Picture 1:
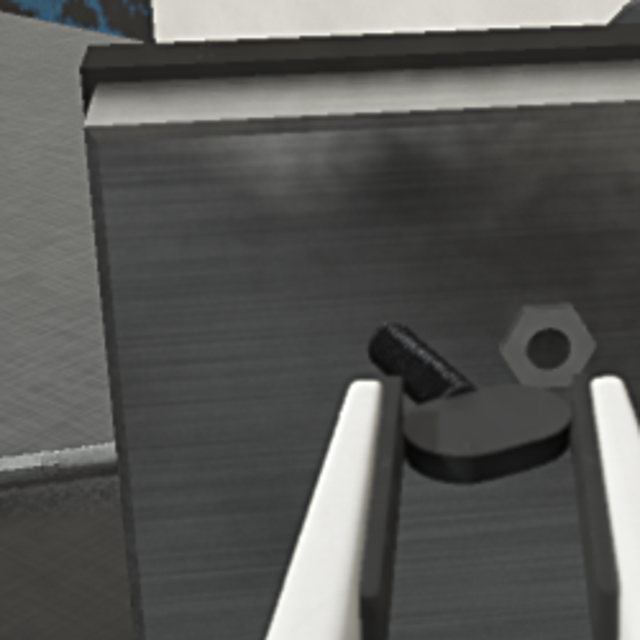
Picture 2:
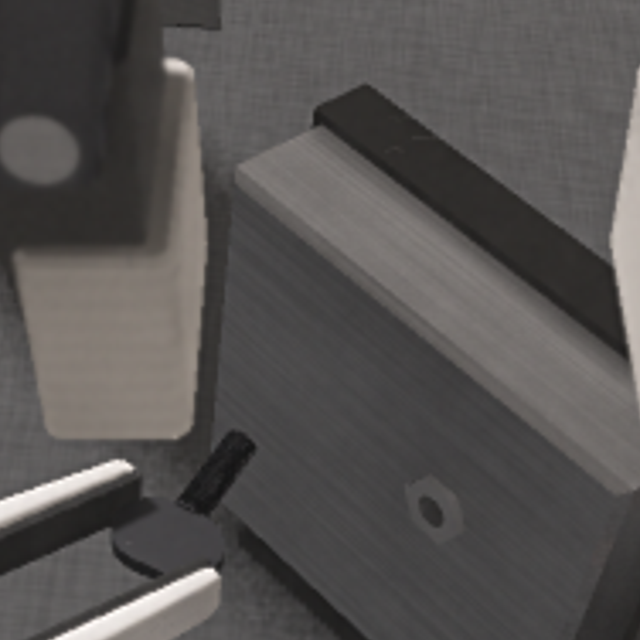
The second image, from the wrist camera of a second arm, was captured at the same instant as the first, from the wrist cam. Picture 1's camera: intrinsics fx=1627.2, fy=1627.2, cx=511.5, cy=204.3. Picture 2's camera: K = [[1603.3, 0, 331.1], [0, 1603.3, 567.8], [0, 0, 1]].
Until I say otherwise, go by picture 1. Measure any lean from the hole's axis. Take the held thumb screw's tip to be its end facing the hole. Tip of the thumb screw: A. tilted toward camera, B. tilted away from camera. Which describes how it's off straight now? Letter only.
A
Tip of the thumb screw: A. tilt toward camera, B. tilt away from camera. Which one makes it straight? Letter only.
B
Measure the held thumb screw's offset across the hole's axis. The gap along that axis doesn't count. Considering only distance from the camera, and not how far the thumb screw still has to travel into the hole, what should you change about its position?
Move it farther from the camera
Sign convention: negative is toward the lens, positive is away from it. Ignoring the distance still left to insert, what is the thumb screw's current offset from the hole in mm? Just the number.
-19
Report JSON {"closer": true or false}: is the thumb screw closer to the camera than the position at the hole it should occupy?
{"closer": true}
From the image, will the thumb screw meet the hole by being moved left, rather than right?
No
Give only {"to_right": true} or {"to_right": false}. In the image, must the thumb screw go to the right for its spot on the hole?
{"to_right": true}
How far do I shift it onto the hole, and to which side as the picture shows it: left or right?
19 mm to the right
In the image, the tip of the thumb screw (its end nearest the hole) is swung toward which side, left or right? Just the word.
left
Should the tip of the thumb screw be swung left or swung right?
It should be swung right.
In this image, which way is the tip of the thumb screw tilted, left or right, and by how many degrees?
Left, 20 degrees
